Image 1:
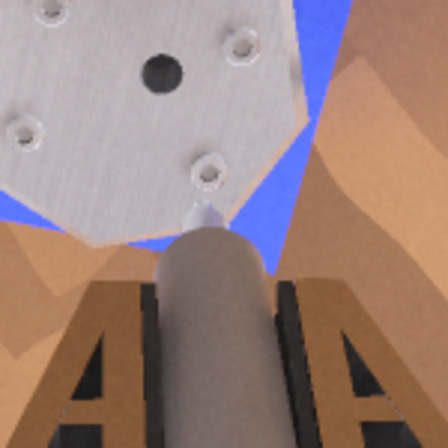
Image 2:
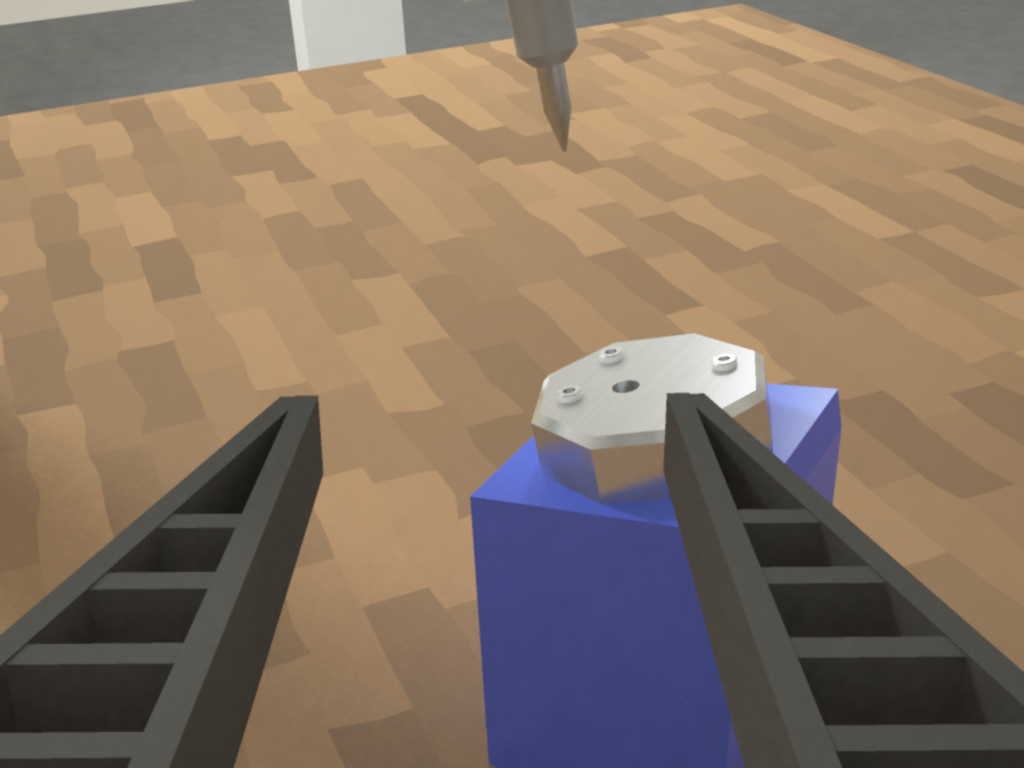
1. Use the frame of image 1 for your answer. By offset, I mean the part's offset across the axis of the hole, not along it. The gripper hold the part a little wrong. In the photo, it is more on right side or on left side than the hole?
Right side
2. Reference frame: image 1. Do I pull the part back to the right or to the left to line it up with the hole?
left
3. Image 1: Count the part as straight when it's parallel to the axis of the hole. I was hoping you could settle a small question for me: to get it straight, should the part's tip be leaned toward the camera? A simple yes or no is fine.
No
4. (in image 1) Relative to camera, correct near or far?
Far
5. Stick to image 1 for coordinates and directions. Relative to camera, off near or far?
Near
